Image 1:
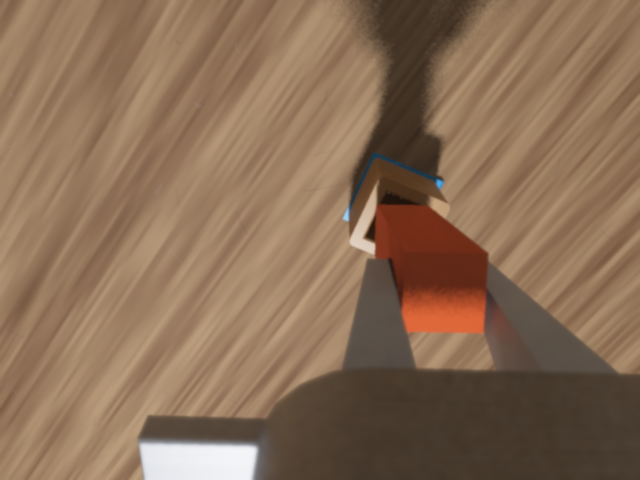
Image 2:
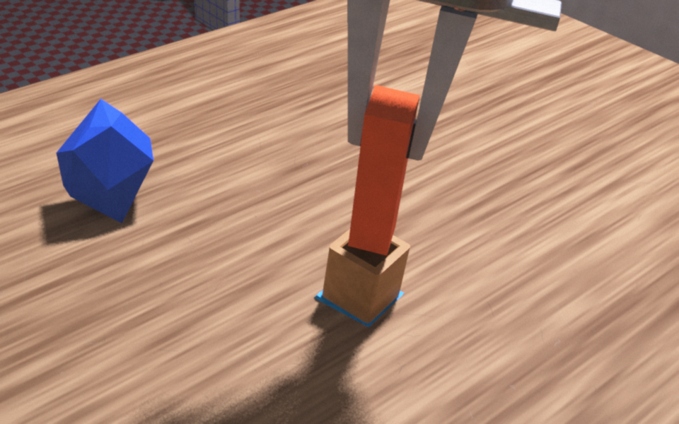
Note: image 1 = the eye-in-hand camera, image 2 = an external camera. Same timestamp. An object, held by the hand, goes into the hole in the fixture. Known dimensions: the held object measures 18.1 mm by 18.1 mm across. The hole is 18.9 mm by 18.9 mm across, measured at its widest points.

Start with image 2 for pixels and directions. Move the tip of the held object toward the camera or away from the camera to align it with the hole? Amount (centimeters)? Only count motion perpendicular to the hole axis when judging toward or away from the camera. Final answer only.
0.0 cm

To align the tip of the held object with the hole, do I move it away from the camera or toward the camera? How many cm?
0.0 cm

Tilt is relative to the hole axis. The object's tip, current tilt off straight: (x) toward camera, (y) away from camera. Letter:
y

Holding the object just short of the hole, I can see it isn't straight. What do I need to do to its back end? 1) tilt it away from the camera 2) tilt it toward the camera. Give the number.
1

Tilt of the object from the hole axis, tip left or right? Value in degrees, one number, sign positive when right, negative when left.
1

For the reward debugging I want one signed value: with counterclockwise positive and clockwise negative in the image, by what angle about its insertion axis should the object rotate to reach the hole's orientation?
-22°
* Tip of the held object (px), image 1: [401, 230]
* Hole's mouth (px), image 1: [399, 224]
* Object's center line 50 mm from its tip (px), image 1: [423, 262]
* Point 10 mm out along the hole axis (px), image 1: [402, 234]
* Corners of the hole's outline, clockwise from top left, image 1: [386, 191], [434, 211], [411, 256], [364, 237]
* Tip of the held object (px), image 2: [372, 236]
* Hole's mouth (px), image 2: [370, 246]
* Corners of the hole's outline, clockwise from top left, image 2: [341, 246], [365, 227], [398, 245], [375, 266]
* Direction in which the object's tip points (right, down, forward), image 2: [-0.07, 0.66, 0.75]
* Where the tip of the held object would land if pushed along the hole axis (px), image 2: [370, 246]
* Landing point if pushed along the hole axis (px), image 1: [399, 224]

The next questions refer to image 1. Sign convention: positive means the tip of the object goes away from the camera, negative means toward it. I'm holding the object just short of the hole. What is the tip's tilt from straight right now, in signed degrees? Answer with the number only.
9

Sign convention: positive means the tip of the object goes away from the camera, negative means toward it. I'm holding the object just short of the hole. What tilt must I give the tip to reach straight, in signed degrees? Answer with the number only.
-9
